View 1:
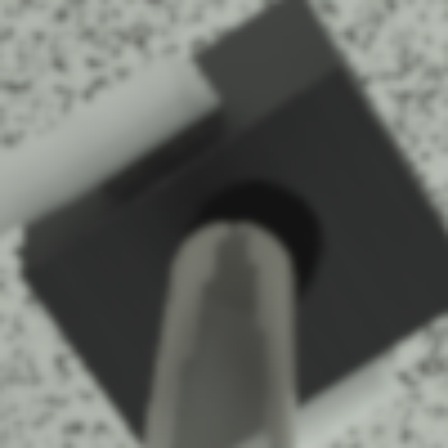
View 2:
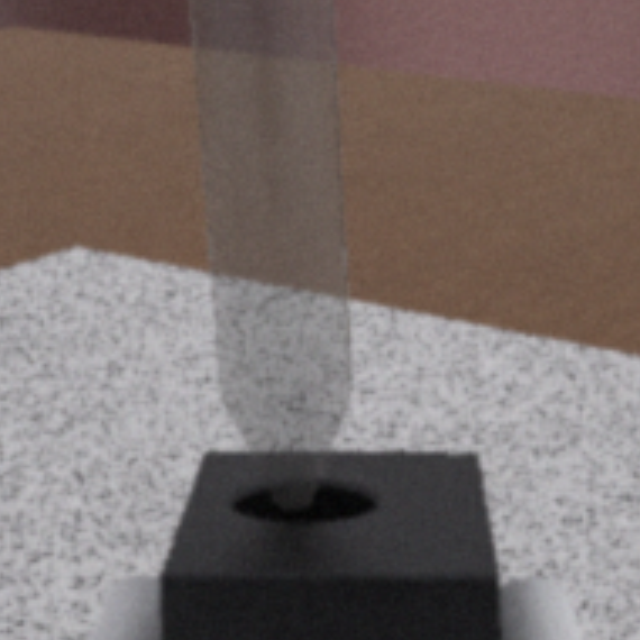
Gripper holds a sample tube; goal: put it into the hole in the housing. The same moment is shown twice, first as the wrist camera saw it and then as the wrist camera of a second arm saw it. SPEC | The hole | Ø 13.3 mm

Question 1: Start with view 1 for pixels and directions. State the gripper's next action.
Tilt the sample tube's back end 4 degrees to the right, pivoting on its tip. Move the sample tube 2.1 mm to the right. Then push it straight in.
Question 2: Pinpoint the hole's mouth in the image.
(254,249)
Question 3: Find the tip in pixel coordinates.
(234,253)
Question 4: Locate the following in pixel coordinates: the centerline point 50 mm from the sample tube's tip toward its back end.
(222,415)
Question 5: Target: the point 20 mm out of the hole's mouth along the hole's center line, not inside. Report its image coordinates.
(268,306)
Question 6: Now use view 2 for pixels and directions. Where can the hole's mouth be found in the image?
(304,500)
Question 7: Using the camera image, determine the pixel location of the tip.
(294,503)
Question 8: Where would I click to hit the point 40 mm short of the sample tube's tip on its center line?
(264,48)
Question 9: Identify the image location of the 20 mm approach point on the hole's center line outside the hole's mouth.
(302,283)
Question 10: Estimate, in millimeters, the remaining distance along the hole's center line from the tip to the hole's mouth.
0.3 mm
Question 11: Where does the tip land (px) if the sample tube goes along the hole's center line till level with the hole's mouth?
(294,505)
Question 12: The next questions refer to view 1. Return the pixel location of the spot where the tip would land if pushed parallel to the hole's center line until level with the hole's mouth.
(234,252)
